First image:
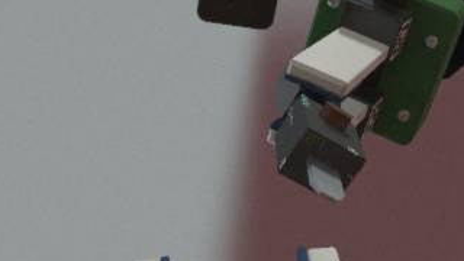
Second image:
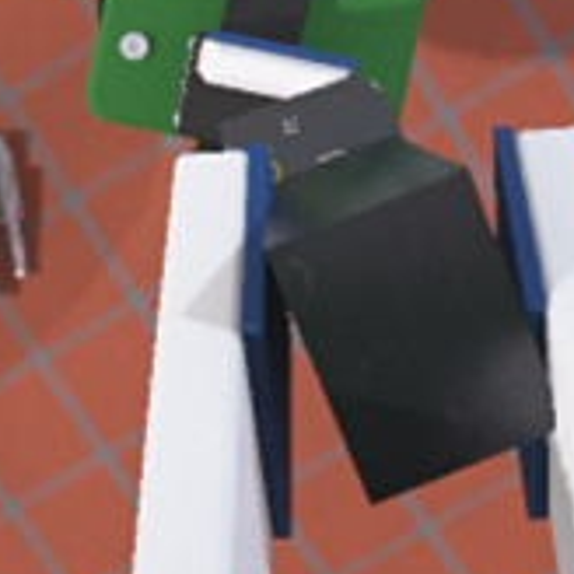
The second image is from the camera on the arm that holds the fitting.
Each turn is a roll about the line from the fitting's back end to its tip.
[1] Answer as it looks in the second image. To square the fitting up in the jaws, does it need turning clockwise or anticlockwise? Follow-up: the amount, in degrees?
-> clockwise, 17°
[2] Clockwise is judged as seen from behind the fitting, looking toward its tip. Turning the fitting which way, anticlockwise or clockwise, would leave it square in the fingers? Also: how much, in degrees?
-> clockwise, 17°
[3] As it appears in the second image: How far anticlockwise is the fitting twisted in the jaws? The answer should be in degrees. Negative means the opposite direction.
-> 17
